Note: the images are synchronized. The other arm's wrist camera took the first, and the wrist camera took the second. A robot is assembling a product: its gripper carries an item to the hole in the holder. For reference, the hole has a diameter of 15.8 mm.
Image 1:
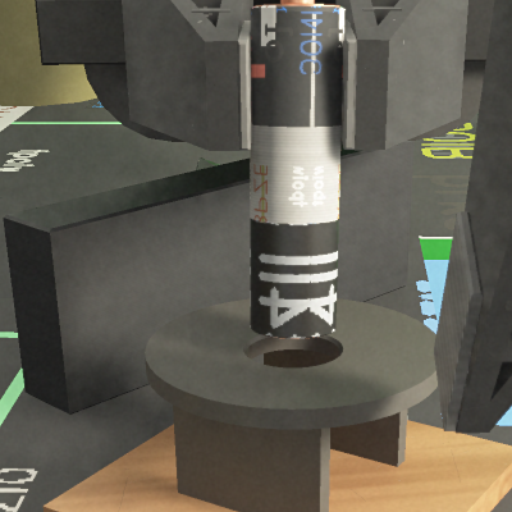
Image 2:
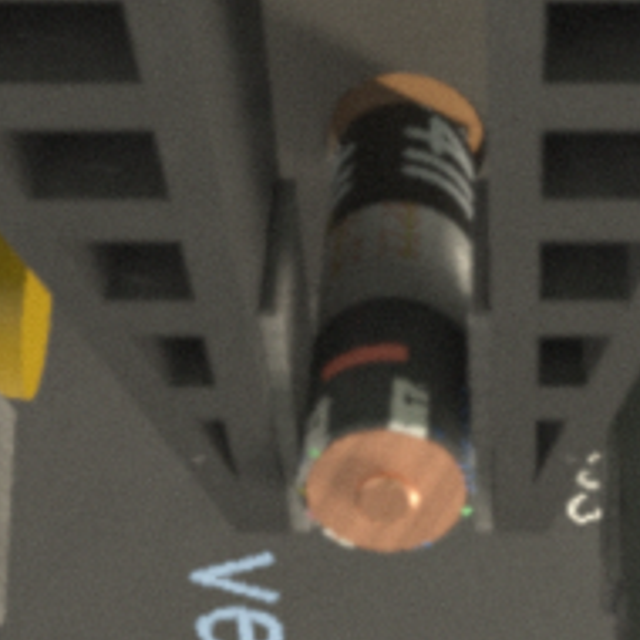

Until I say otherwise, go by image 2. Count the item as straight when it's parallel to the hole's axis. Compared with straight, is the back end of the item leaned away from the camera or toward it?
Toward the camera
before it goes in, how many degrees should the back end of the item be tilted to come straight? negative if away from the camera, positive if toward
-7.8°
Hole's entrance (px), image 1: [293, 348]
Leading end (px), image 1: [293, 329]
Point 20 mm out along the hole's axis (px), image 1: [293, 232]
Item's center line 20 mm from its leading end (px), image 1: [294, 207]
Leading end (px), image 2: [404, 163]
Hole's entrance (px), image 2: [405, 142]
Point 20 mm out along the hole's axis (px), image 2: [397, 276]
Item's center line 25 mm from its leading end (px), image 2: [396, 310]
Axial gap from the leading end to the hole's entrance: 0.0034 m
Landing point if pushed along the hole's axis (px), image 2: [405, 142]
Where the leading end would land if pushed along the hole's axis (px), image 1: [293, 348]
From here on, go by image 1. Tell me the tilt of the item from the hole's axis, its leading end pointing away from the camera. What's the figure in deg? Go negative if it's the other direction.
-7.7
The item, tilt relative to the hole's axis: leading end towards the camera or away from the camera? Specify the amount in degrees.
7.7 degrees towards
